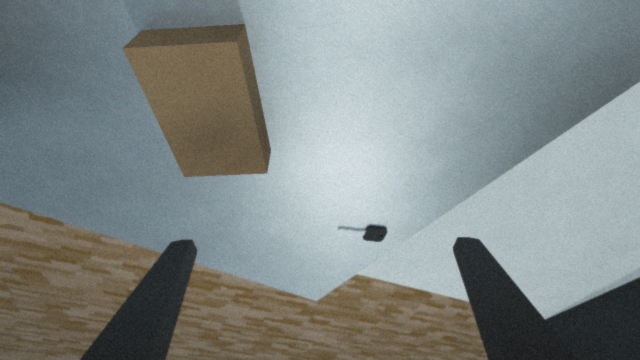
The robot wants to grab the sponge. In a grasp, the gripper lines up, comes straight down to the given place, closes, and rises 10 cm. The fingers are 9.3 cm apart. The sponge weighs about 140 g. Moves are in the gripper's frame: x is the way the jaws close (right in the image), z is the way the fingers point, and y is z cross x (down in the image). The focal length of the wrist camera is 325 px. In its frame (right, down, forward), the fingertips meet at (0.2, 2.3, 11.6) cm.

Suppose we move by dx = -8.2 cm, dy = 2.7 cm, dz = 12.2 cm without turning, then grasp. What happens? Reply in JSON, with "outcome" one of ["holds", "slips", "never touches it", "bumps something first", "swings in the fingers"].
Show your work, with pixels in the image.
Open fingertips: (135, 119) and (270, 118)
Their height above the table: 2.0 cm
Way in: clear.
The fingers overlap it by 0.8 cm from their tips.
Width at the pads: 6.4 cm
Once gripped, the pads press on it head-on.
Weight: about 140 g
Center of mass: (211, 109), 0.4 cm horizontally from the middle of where it's gripped
The pads can hold that.
Answer: {"outcome": "holds"}
